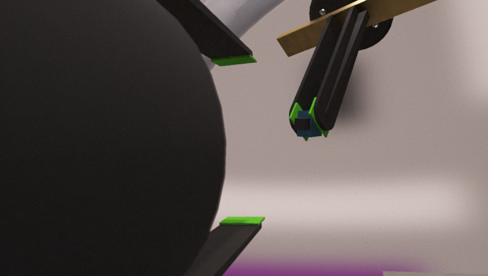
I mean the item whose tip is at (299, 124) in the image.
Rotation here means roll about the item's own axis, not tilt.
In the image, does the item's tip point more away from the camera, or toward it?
toward
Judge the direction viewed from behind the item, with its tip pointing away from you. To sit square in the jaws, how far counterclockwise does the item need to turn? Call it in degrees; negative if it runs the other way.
-14
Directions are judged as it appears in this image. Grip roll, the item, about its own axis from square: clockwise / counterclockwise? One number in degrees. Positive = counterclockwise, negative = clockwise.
-14
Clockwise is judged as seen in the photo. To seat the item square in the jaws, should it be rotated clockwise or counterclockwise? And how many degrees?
counterclockwise, 14°
